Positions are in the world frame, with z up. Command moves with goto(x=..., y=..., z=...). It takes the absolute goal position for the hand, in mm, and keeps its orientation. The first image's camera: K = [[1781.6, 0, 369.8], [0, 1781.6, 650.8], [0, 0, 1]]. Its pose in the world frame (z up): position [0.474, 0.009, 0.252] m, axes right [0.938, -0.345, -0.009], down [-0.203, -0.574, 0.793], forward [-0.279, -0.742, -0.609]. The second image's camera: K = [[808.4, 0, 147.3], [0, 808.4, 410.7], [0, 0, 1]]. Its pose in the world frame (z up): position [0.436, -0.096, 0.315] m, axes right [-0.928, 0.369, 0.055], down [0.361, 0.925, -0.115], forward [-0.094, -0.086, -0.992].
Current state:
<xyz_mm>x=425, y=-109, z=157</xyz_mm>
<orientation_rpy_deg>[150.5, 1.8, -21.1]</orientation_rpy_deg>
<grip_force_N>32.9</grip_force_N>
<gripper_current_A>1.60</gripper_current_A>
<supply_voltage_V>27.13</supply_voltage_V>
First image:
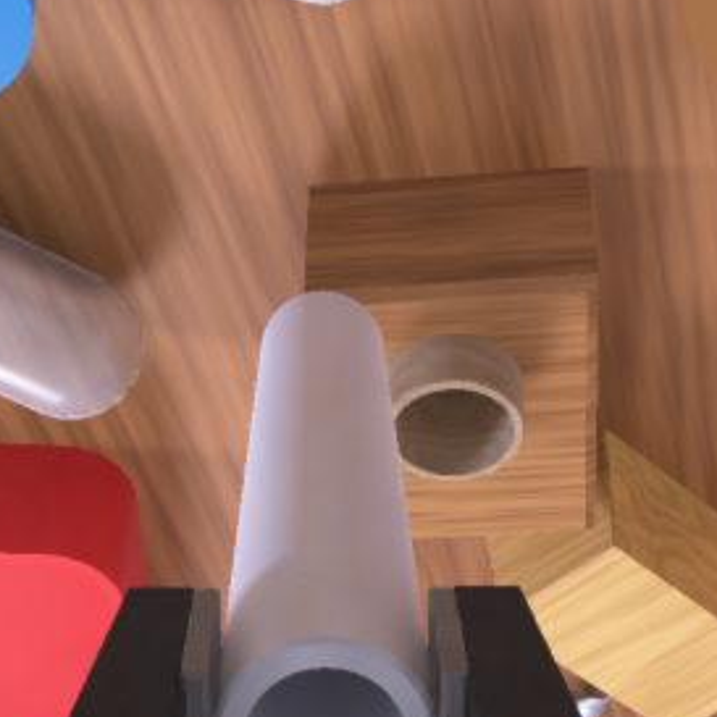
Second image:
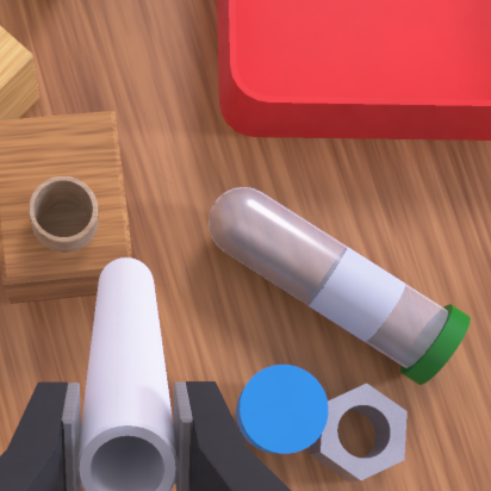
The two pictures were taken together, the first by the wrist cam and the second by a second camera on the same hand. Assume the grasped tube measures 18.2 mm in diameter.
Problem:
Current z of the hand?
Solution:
157
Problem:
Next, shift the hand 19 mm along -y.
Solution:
goto(x=425, y=-128, z=157)
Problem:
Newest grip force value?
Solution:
32.9 N
